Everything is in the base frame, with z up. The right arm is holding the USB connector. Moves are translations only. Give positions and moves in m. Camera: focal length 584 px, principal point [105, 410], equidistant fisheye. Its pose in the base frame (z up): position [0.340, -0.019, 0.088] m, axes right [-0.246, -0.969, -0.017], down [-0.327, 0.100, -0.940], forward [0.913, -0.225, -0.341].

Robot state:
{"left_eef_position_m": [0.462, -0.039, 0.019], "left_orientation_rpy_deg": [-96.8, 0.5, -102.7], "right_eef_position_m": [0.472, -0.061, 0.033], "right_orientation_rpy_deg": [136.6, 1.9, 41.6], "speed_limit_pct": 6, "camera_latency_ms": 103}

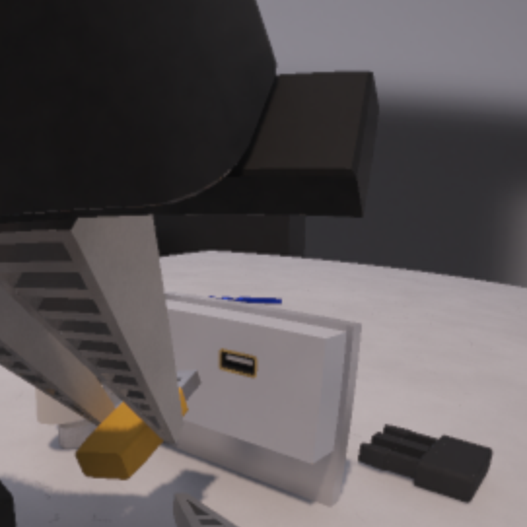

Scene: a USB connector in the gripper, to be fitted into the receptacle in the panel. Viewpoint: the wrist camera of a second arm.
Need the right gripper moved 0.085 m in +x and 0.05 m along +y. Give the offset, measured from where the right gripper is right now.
[0.085, 0.050, 0.000]
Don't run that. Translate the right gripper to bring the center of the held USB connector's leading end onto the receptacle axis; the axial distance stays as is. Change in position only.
[-0.006, -0.003, 0.002]
